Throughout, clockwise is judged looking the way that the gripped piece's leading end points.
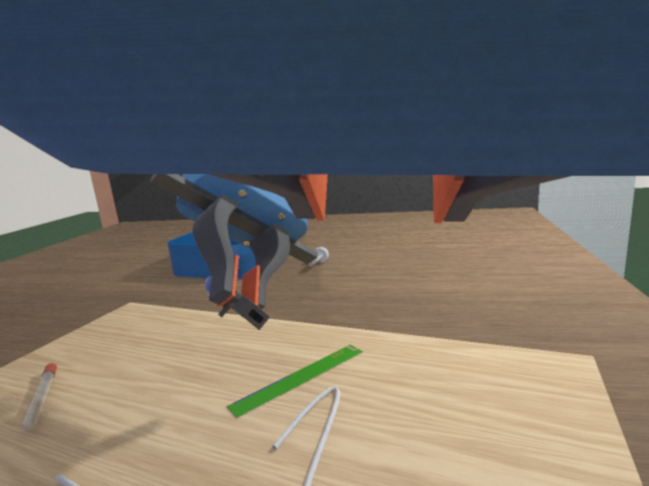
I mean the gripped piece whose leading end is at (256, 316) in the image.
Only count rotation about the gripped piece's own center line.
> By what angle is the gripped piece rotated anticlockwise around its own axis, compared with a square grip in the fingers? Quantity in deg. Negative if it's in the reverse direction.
16
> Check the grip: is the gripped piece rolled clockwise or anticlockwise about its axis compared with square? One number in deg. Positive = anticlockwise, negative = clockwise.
16
